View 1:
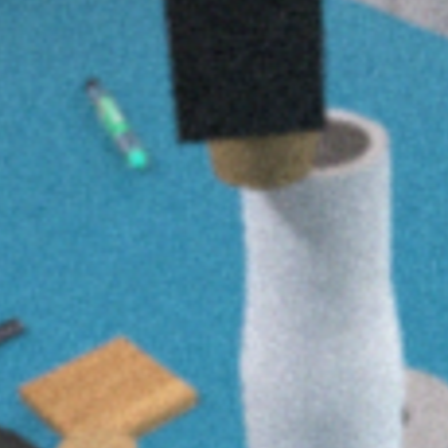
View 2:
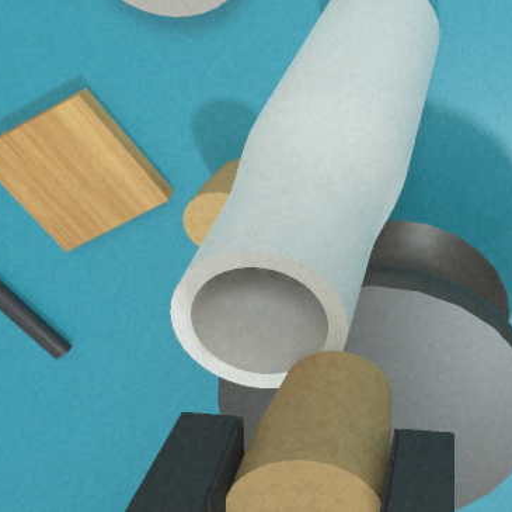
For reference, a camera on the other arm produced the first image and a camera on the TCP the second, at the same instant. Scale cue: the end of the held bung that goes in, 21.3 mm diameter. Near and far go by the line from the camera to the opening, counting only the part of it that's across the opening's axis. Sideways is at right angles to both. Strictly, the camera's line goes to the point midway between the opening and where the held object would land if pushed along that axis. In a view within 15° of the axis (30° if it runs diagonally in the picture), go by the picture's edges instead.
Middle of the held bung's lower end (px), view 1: (263, 165)
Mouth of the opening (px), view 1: (313, 142)
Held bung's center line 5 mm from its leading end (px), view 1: (261, 140)
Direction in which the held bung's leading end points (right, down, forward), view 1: [0.05, 0.89, 0.44]
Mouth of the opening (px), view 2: (260, 322)
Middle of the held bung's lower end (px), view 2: (337, 391)
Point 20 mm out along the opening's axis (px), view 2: (222, 413)
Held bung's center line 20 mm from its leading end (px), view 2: (312, 489)
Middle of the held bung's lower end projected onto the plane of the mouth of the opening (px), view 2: (340, 378)
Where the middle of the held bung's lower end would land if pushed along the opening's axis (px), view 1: (264, 180)
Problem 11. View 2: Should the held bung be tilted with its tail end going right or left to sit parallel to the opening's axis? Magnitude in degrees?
0 degrees
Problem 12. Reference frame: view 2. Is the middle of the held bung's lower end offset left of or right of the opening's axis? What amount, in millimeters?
Right, 16 mm
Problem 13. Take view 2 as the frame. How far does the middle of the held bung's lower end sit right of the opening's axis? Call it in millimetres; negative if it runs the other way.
16
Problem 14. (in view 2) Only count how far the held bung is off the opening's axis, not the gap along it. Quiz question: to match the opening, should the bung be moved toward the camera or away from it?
Toward it
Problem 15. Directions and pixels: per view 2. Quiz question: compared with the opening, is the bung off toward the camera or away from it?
Away from it
